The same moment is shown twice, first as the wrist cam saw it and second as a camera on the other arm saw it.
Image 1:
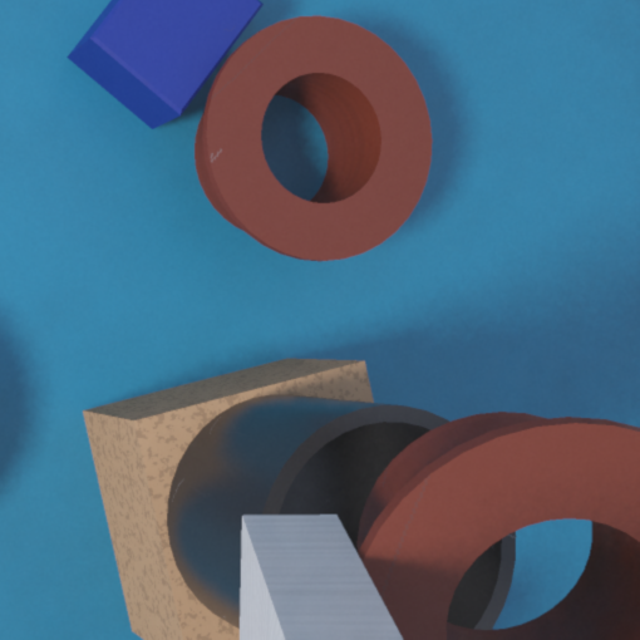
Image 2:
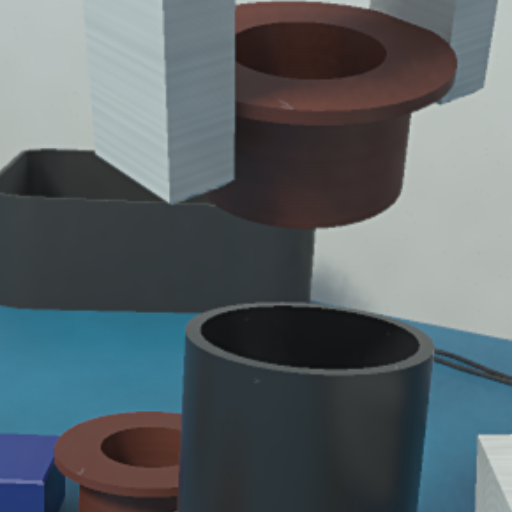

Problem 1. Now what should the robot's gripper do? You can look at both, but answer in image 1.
Tilt the grasped spacer's tail end 19° up in the image and 10° away from the camera, pivoting on its leading end. Shift the grasped spacer 5 mm down in the image and 2 mm away from the camera. Then slide it straight in.
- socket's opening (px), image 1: (390, 548)
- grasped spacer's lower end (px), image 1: (493, 540)
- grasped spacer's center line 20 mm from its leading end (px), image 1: (556, 619)
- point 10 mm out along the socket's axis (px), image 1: (429, 560)
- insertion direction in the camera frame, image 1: [-0.24, 0.03, 0.97]
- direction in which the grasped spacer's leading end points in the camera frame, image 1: [0.02, -0.23, 0.97]
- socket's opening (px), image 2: (309, 334)
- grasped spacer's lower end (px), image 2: (299, 176)
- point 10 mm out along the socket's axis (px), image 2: (314, 273)
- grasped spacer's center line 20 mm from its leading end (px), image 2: (306, 54)
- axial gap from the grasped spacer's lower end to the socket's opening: 25 mm
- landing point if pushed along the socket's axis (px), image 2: (289, 326)
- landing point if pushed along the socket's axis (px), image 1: (388, 513)
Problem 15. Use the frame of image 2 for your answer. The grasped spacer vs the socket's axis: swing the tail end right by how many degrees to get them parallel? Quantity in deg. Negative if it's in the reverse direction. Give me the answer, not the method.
1
